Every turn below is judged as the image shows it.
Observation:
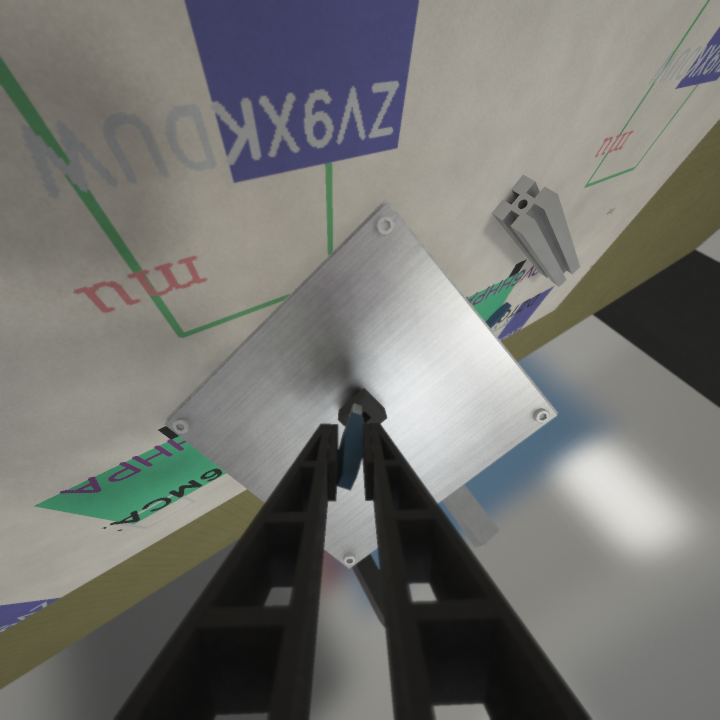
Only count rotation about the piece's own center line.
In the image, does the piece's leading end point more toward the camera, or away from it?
away
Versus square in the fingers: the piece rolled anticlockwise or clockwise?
clockwise
